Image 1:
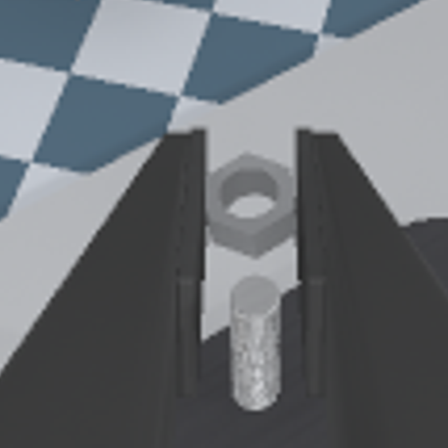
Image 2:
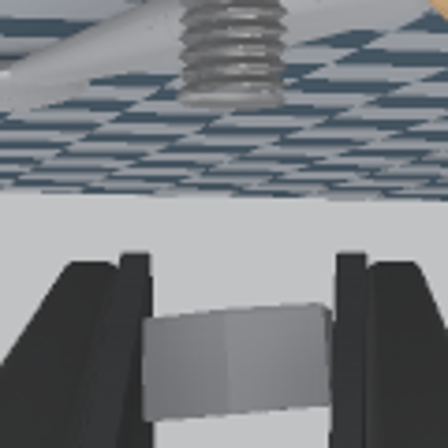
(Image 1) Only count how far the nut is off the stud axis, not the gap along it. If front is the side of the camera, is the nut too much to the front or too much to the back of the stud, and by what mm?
Too much to the back, 4 mm.
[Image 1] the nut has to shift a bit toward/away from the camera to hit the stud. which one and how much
toward, 4 mm
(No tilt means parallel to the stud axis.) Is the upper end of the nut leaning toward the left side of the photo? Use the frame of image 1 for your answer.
Yes
